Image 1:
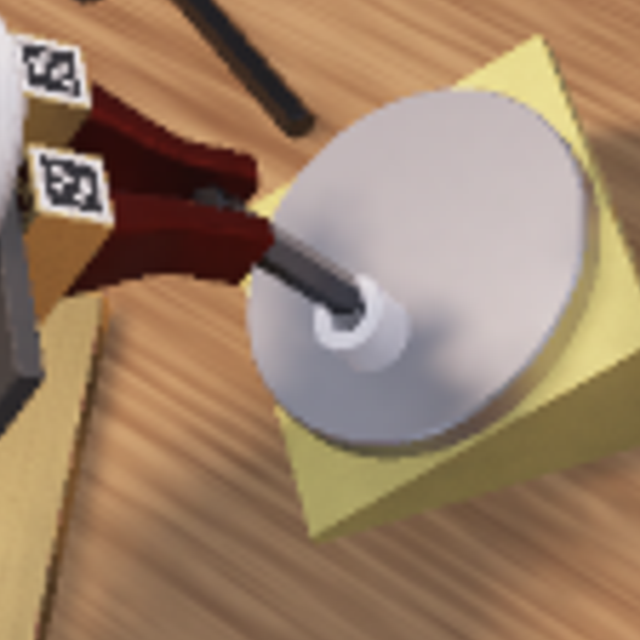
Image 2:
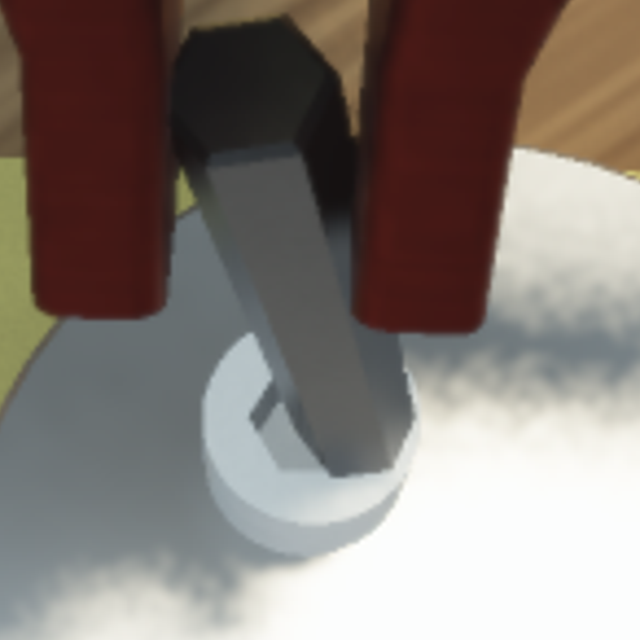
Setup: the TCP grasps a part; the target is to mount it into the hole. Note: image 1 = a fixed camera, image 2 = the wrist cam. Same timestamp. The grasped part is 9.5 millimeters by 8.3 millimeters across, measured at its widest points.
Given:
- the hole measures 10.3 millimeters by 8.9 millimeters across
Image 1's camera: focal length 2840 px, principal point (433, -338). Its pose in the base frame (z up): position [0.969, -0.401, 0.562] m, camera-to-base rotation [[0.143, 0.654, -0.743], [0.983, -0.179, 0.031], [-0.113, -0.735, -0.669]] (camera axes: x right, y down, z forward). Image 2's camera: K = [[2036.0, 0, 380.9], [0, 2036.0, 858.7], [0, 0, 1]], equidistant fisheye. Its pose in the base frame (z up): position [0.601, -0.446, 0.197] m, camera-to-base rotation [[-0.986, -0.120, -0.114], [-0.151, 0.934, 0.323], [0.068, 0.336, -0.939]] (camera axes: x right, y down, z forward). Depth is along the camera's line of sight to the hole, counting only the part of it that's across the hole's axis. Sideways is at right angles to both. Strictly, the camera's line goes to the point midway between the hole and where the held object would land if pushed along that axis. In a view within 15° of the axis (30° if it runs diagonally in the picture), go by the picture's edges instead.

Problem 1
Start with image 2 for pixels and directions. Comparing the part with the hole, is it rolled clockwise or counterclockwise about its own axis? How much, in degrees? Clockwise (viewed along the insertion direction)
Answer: Counterclockwise, 7°
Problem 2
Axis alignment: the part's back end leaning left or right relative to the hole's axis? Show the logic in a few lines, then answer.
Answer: Tip at (356, 427)
50 mm back along its center line: (277, 183)
If it were straight, that would be at (413, 191)
The difference has a component of 135.5 px left
At about 17.99 px/mm, that's 135.5 / 17.99 = 7.5 mm
Its back end leans asin(7.5 / 50) = 9° that way, so its tip points right
Answer: Left
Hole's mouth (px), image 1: (348, 312)
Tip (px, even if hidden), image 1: (346, 296)
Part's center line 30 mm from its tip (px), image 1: (281, 255)
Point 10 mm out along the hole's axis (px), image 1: (325, 293)
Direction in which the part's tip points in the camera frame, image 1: [0.44, 0.47, 0.76]
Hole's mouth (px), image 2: (312, 417)
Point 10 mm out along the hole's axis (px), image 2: (318, 381)
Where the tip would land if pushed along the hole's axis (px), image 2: (356, 429)
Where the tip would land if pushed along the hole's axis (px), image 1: (347, 298)
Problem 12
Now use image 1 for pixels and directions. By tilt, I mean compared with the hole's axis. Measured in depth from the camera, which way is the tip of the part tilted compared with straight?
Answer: Away from the camera
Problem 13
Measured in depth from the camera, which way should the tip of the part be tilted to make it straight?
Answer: Toward the camera
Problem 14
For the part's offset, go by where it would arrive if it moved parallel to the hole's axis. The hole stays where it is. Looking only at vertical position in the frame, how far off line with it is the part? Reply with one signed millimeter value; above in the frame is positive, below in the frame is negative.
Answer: +2.4 mm
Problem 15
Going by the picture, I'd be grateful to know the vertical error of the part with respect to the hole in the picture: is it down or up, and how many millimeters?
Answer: Up, 2.4 mm
